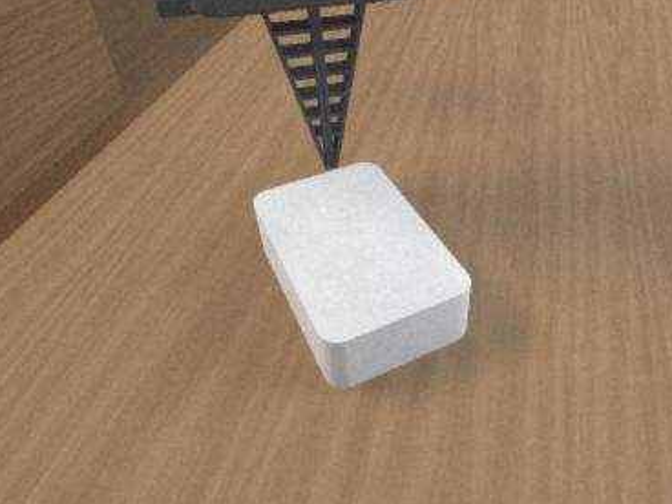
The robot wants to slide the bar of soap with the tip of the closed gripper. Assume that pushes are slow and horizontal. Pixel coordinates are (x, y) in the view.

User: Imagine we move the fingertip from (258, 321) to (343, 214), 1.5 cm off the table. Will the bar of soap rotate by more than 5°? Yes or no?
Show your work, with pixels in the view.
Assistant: In the view, it goes mostly up.
The center of mass is at (355, 260). Projected to the push's height, it's at (354, 254).
The push's line passes left of the center of mass.
Pushing up, left of the center of mass, turns it clockwise.
Answer: Yes
